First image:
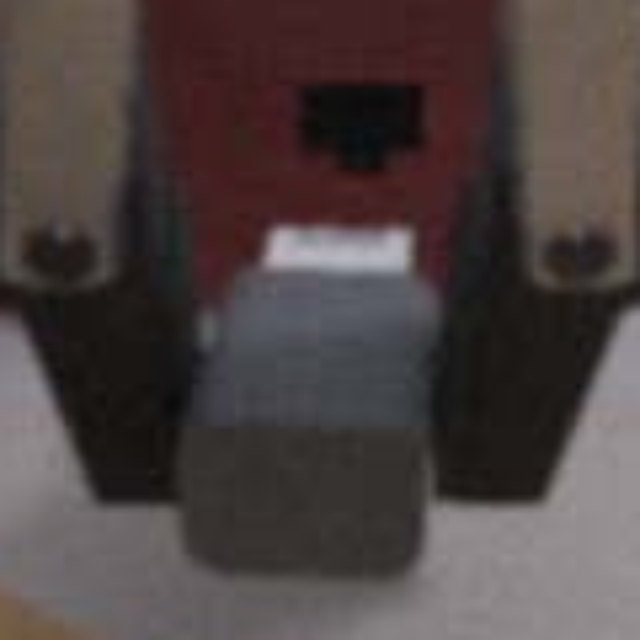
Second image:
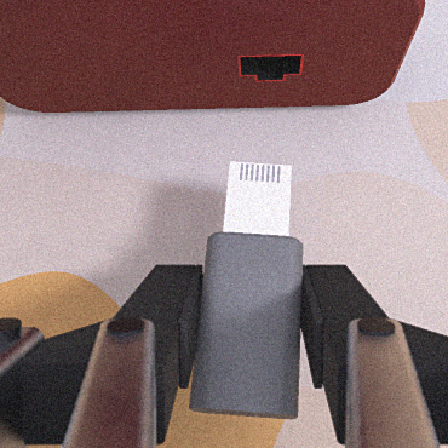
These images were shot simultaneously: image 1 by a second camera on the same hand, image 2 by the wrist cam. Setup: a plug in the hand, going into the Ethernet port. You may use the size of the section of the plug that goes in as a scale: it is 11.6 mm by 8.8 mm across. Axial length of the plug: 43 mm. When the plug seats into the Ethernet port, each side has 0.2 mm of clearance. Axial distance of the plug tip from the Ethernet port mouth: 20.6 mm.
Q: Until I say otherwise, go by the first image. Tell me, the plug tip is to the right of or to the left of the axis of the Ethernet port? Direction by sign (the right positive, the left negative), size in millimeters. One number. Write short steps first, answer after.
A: Tip at (341, 268), Ethernet port at (362, 117)
Gap along the axis ≈ 20.6 mm
Pushed straight in, it lands at (335, 167)
Its miss has a component of 30.8 px to the left
Scale that way ≈ 10.66 px/mm
Offset = 30.8 / 10.66 = 2.9 mm
Answer: -2.9
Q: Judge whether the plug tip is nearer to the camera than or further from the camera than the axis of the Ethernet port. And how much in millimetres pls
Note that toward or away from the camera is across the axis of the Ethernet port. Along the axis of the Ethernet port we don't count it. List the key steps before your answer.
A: The first image: tip at (341, 268), Ethernet port at (362, 117)
The second image: tip at (260, 170), Ethernet port at (270, 65)
Let g be the gap along the axis, d the offset away from the first image's camera, and s the offset to the right in the first image
s ≈ -2.9 mm
In the first image it looks 11.7 mm out along the axis: 0.37 g + 0.93 d + 0.02 s = 11.7
In the second image it looks 19.9 mm out along the axis: 0.85 g + 0.52 d - 0.02 s = 19.9
Solving: g = 20.6 mm, d = 4.4 mm
Answer: 4.4 mm further
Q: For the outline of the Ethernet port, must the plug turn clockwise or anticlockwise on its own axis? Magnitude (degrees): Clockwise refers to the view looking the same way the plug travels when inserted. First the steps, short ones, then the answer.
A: Across its tip, its midline runs from (274, 266) to (408, 269)
Matched to the Ethernet port, that would run from (274, 267) to (408, 268)
So it's rolled about 1° clockwise
Answer: 1 degree anticlockwise
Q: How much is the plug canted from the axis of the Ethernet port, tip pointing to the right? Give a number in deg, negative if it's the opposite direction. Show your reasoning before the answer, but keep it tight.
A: Tip at (341, 268)
30 mm back along its center line: (316, 418)
If it were straight, that would be at (353, 454)
The difference has a component of 33.3 px to the left
At about 13.53 px/mm, that's 33.3 / 13.53 = 2.5 mm
Its tail end leans asin(2.5 / 30) = 5° that way, so its tip points to the right
Answer: 5
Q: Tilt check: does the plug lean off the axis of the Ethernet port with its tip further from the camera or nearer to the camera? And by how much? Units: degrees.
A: 6 degrees further
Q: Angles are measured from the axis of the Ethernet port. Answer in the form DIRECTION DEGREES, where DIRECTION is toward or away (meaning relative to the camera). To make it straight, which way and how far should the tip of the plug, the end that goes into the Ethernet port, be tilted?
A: toward 6
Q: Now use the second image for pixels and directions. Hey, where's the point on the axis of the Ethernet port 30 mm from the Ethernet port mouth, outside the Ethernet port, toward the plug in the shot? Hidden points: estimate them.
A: (276, 209)
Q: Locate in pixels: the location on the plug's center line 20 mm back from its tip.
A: (253, 270)
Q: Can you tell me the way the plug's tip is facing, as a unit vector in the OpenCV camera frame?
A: [0.07, -0.88, 0.46]
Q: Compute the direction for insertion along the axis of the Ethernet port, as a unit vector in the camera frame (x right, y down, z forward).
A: [-0.02, -0.93, 0.38]
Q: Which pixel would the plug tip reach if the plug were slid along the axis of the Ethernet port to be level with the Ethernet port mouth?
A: (257, 77)
